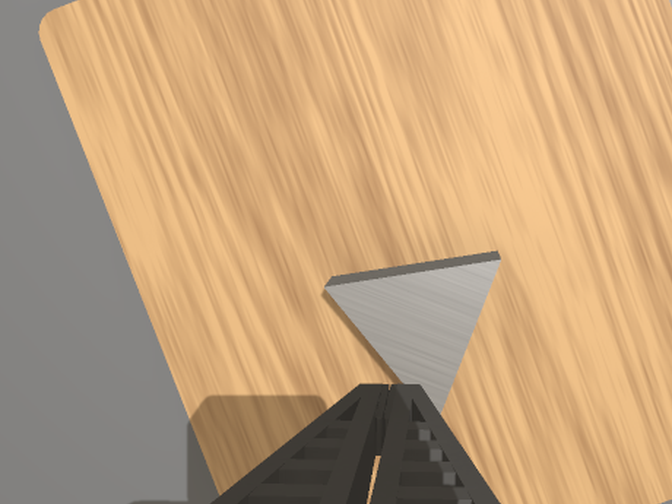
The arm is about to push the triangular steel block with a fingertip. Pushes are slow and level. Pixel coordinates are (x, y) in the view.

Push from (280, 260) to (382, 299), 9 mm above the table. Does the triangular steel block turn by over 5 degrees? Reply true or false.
false

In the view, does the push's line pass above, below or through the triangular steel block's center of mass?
Through it

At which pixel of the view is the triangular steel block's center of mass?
(421, 317)

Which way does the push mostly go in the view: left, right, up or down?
right
